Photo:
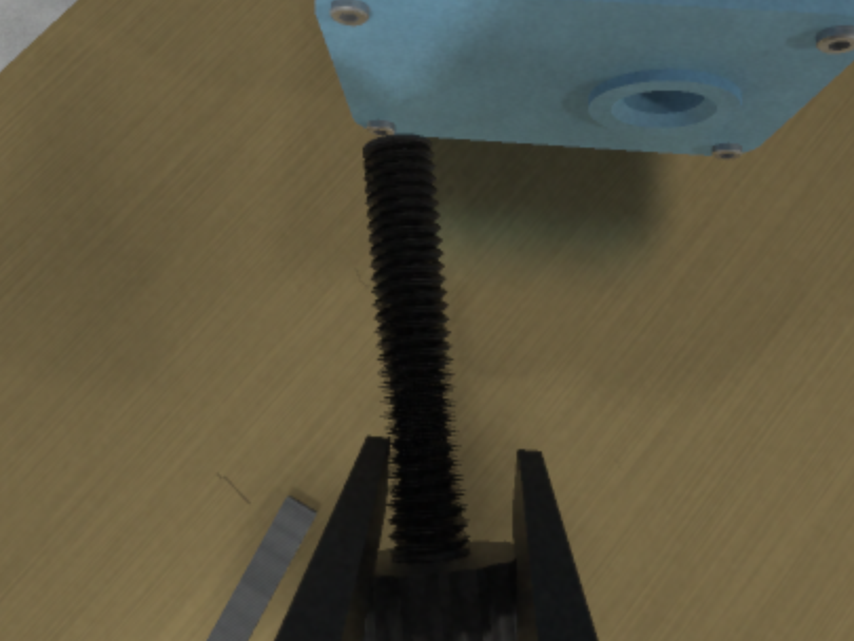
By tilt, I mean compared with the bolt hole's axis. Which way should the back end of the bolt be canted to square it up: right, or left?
It should be canted left.

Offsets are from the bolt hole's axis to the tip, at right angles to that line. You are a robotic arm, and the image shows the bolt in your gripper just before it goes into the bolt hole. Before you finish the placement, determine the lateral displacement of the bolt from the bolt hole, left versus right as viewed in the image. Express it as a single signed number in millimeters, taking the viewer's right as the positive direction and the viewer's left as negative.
-43.5 mm

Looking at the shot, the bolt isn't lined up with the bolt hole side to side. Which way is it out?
Left

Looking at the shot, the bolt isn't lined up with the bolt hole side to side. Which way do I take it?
Right

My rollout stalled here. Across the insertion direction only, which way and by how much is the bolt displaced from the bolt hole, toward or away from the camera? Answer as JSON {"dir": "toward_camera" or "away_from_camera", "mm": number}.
{"dir": "toward_camera", "mm": 6.7}
